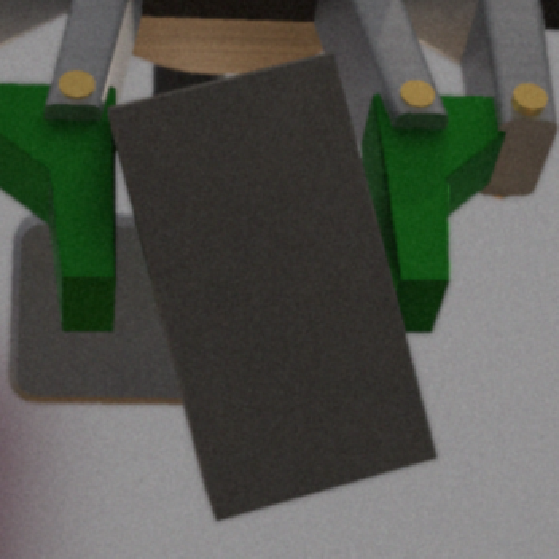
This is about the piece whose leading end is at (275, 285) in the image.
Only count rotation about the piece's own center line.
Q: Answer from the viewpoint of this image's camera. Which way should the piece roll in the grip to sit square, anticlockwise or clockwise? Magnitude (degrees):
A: clockwise, 16 deg
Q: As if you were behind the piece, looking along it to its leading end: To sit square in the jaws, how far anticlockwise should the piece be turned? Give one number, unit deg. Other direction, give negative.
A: 16
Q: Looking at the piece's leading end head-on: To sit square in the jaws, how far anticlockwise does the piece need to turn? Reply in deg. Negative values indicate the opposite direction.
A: -16
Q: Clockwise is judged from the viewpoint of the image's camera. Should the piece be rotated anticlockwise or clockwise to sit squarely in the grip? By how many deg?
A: clockwise, 16 deg
